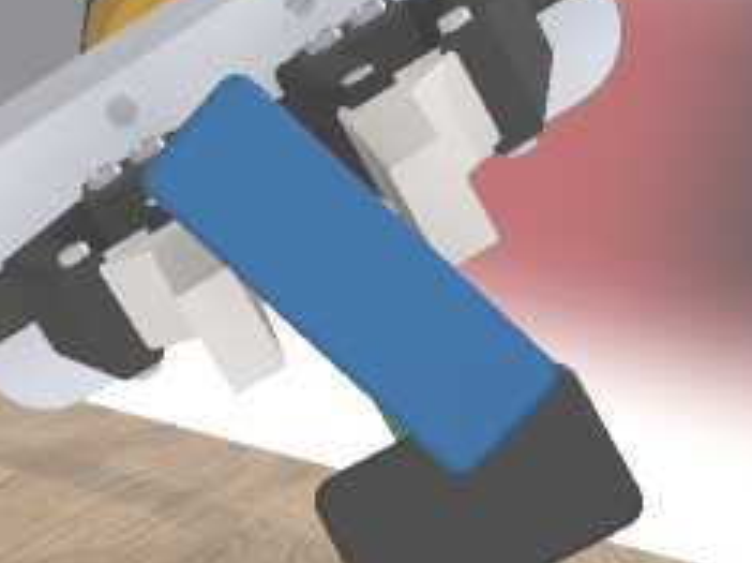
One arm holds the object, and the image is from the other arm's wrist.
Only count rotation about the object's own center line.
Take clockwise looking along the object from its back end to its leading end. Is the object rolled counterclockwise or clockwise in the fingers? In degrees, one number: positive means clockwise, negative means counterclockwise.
17
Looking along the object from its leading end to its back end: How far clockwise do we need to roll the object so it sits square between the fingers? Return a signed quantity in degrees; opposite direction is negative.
17
